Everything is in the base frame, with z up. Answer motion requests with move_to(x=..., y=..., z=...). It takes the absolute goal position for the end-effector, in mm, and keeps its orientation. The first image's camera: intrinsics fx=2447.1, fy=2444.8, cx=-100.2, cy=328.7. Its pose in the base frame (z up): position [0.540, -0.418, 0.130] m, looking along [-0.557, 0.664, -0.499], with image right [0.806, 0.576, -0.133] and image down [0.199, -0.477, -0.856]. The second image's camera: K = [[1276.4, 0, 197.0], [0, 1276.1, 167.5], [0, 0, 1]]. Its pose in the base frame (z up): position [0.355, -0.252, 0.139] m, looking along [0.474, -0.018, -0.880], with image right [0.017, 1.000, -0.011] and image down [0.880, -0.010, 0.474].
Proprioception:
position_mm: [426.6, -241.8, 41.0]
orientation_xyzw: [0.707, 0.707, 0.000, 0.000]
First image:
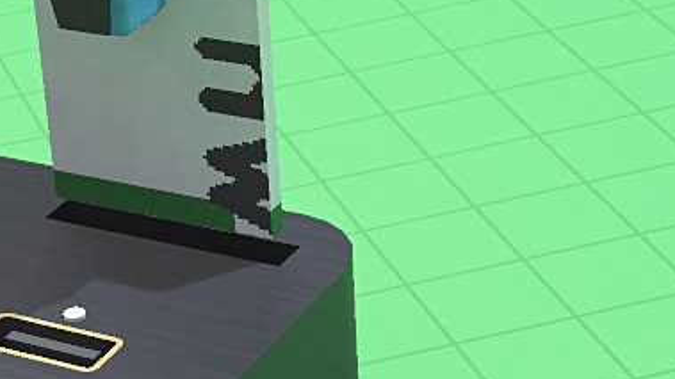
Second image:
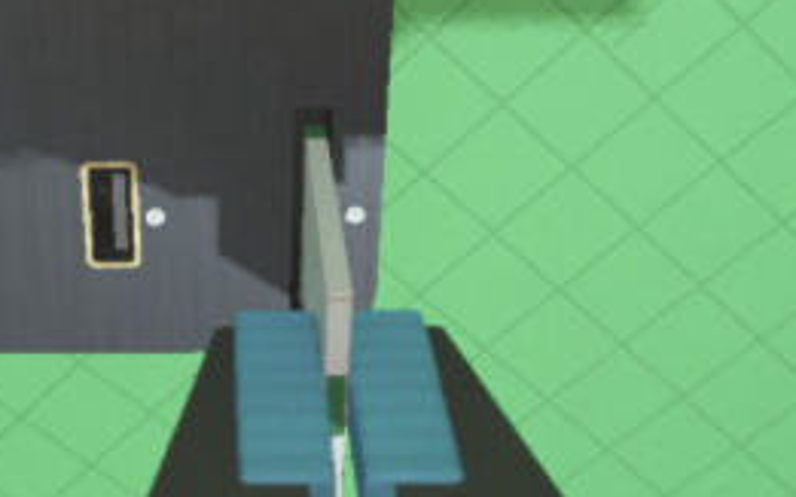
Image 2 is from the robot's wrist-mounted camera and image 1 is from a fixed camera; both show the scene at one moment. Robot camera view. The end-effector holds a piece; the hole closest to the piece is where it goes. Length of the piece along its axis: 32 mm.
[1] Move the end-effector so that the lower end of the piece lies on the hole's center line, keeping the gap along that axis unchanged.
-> move_to(x=426.7, y=-241.7, z=41.0)
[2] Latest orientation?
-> [0.707, 0.707, 0.000, 0.000]
